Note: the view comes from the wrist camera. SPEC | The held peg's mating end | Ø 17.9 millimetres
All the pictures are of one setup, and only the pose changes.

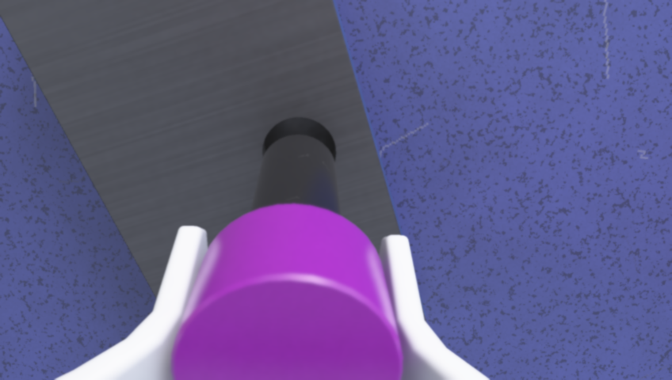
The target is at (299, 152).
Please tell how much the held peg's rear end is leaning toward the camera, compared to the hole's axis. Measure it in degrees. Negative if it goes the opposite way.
0
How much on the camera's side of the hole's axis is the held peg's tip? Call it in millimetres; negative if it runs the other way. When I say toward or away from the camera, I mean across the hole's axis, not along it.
-1.8
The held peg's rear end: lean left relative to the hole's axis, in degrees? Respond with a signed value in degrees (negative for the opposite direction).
0
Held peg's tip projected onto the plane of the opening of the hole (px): (298, 159)
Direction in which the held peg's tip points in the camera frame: [-0.05, -0.41, 0.91]

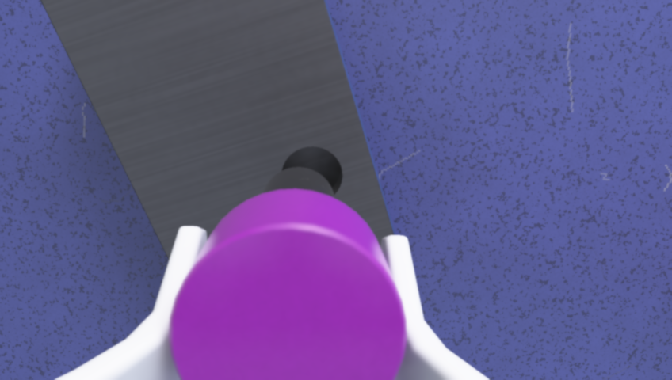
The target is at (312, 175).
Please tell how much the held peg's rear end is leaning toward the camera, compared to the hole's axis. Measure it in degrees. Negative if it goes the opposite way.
9
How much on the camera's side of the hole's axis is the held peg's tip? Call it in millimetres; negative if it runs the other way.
4.2
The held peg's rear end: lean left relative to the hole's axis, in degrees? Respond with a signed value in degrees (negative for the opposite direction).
0
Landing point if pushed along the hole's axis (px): (300, 162)
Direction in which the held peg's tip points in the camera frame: [-0.05, -0.22, 0.97]

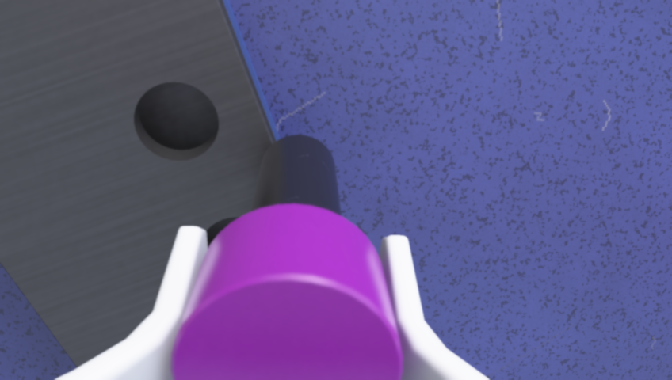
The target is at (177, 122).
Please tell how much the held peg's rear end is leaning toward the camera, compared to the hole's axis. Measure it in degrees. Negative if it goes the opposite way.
0
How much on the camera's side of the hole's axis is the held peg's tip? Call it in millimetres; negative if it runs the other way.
-11.9
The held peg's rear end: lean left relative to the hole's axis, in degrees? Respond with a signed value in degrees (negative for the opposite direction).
8
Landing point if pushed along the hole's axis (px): (296, 164)
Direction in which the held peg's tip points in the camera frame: [-0.05, -0.41, 0.91]

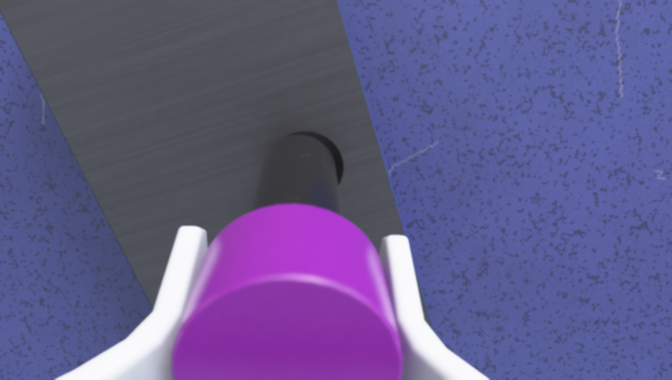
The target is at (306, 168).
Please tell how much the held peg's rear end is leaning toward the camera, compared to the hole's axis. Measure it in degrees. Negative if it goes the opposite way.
-3
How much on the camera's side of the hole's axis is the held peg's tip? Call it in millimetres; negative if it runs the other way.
0.3
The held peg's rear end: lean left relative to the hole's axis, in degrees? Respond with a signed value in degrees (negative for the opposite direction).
-2
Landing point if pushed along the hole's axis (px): (298, 166)
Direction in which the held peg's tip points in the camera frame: [-0.05, -0.41, 0.91]

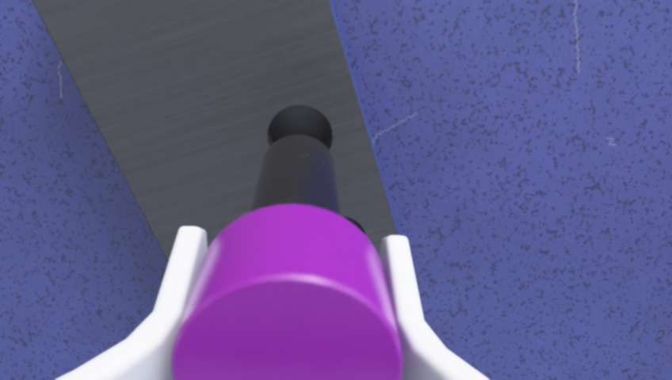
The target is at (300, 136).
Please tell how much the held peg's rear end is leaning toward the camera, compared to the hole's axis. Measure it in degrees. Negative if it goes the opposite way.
0
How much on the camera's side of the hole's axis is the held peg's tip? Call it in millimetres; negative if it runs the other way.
0.0
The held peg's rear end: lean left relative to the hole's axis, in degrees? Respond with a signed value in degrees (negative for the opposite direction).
0
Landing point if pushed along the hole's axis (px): (300, 136)
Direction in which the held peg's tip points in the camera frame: [-0.05, -0.41, 0.91]
